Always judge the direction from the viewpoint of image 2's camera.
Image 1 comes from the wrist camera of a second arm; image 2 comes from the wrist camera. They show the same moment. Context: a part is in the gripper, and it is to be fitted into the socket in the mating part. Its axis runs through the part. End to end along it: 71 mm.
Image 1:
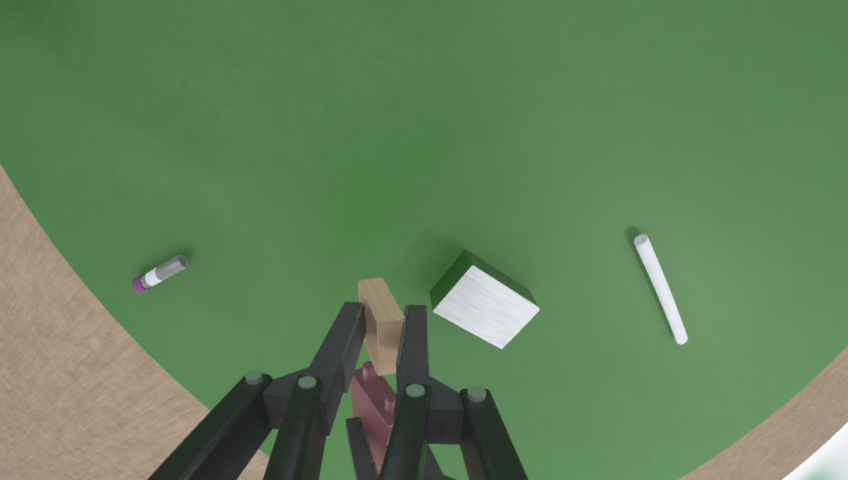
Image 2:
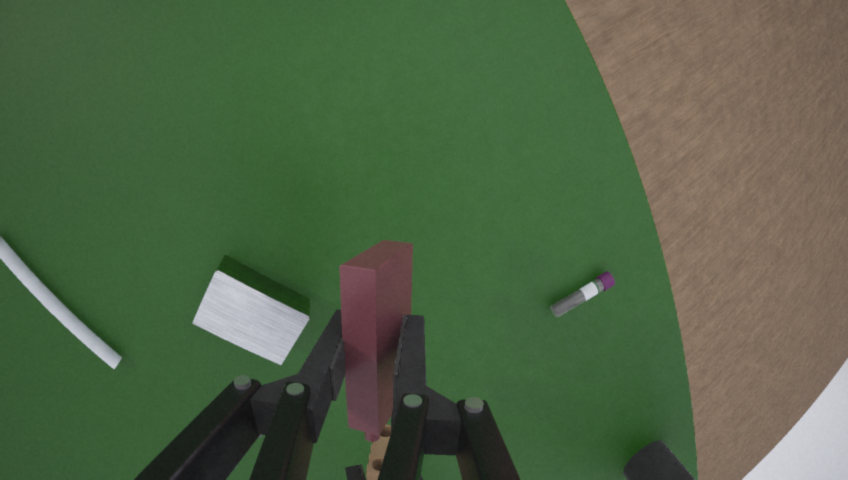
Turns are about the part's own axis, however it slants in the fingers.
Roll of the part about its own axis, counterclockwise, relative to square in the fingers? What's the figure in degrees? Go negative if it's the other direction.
-15.3
